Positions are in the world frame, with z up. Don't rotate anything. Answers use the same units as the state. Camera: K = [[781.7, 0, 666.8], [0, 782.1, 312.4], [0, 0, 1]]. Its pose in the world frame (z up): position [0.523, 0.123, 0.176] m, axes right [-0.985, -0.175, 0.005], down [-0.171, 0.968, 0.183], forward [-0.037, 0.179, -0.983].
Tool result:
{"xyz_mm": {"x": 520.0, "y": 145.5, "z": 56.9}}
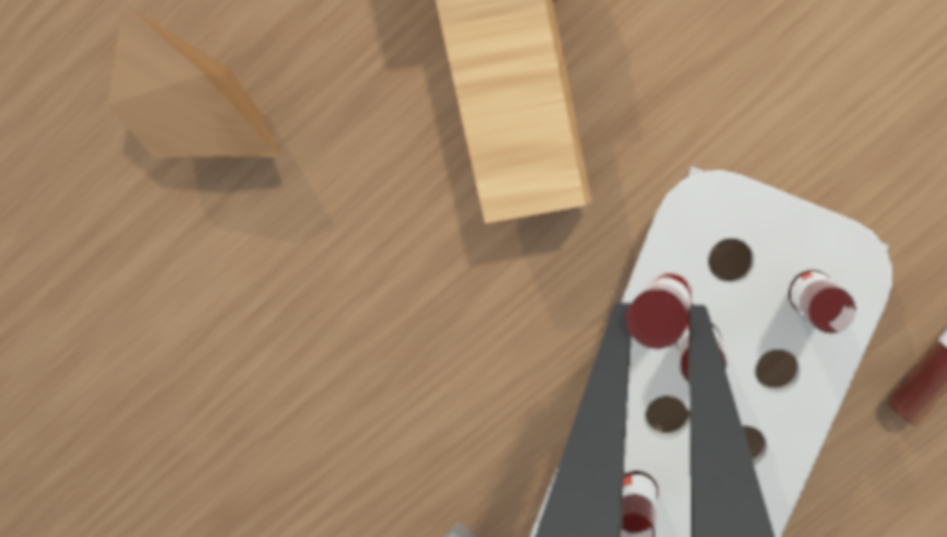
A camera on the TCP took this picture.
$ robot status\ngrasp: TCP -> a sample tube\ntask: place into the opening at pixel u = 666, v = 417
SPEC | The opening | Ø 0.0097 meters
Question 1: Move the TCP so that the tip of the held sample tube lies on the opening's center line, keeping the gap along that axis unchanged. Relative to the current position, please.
{"x": -4.4, "y": 28.2, "z": 0.0}
